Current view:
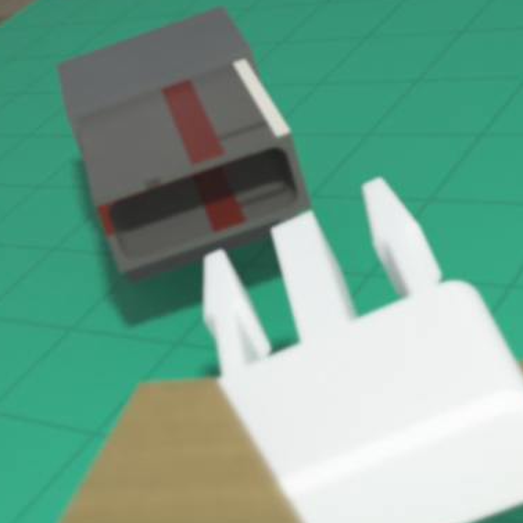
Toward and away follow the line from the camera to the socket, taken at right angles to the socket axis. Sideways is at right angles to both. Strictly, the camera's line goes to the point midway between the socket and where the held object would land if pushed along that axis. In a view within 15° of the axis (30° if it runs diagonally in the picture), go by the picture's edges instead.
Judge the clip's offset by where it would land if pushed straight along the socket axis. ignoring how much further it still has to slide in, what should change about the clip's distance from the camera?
make it farther
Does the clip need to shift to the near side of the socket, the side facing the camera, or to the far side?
far
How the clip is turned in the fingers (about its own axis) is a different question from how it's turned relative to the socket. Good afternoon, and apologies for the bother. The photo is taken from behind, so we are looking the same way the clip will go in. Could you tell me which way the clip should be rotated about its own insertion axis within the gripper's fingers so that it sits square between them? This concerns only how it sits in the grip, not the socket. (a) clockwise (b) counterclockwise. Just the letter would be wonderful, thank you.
a
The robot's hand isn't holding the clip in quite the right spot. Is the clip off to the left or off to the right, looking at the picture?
It's off to the right.
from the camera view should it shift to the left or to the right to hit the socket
to the left
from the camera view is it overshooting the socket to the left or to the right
to the right
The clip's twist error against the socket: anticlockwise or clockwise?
The twist error is anticlockwise.
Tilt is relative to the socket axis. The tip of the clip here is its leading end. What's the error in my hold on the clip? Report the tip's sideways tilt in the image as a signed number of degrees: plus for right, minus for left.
5.2°
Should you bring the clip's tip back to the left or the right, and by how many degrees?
The left, 5.2°
